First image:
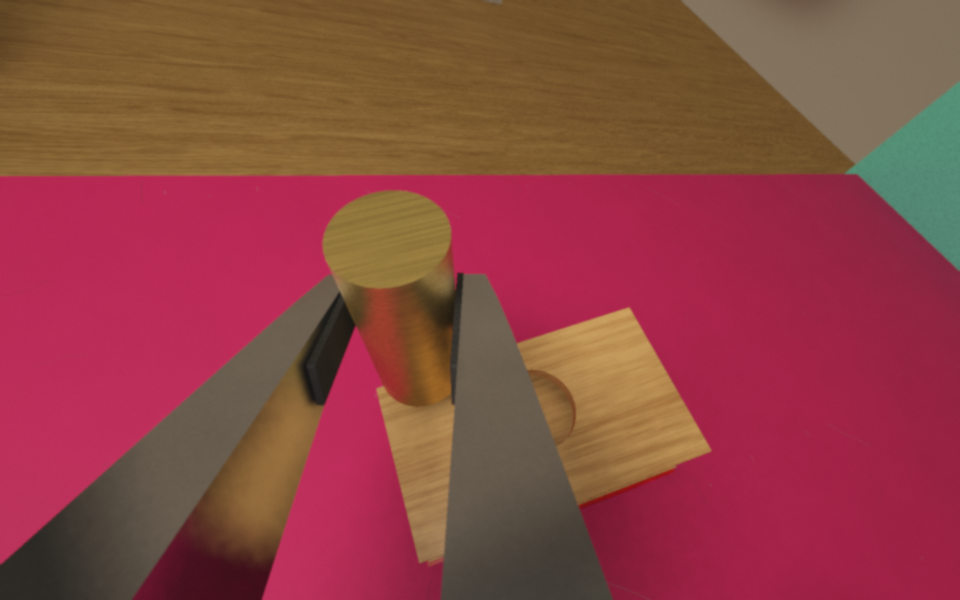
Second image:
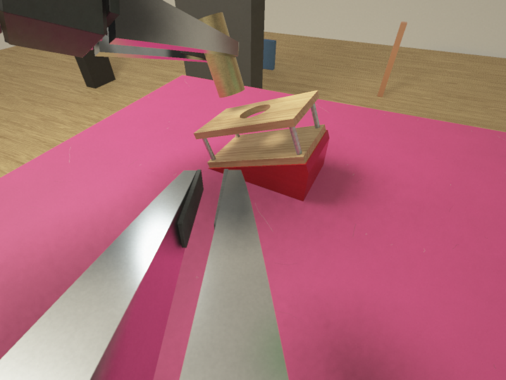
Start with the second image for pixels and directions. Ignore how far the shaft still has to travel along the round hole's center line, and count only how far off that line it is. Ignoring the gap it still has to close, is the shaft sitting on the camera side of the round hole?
No

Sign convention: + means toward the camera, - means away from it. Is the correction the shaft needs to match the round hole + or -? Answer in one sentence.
The correction is +.

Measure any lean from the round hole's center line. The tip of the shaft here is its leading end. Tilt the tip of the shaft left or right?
Right

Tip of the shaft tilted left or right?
Left

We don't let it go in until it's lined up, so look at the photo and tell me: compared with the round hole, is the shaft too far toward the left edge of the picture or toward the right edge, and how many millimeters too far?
Toward the left edge, 15.6 mm

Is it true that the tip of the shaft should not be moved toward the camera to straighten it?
Yes
